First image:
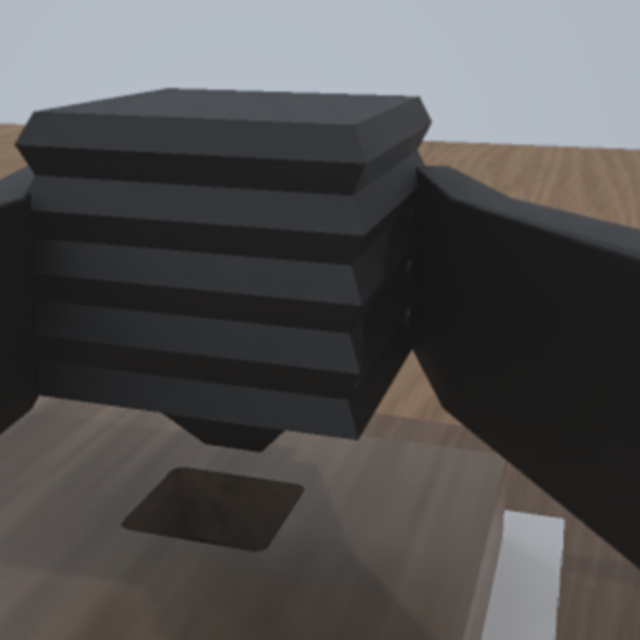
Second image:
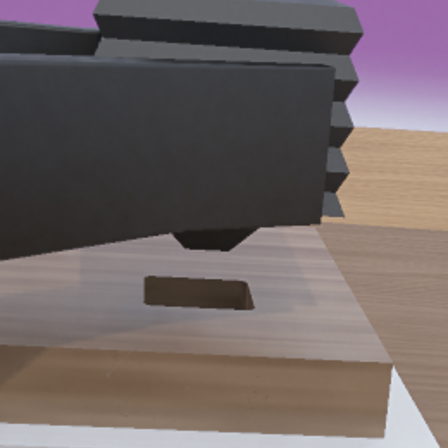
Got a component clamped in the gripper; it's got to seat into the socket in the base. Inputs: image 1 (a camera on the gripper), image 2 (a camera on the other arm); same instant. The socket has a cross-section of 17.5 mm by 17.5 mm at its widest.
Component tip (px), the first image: (241, 436)
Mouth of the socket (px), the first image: (216, 505)
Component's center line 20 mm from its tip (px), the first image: (243, 268)
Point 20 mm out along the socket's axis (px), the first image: (215, 342)
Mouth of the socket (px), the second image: (197, 292)
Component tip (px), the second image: (206, 244)
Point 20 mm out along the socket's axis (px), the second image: (205, 170)
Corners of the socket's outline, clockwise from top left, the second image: (143, 275), (247, 280), (255, 310), (143, 305)
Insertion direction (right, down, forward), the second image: [-0.07, 0.96, 0.29]
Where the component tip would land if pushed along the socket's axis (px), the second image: (202, 297)
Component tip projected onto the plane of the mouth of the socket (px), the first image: (241, 507)
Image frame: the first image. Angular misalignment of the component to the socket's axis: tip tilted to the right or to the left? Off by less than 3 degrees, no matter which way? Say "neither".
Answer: neither
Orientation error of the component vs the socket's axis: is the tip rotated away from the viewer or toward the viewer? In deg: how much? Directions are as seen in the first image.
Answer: 0 degrees
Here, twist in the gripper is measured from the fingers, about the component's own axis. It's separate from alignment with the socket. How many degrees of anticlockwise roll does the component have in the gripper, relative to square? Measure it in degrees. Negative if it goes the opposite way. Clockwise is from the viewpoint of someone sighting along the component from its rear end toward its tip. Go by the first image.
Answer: -19
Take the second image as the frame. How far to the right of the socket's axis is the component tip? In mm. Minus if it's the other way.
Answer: 1
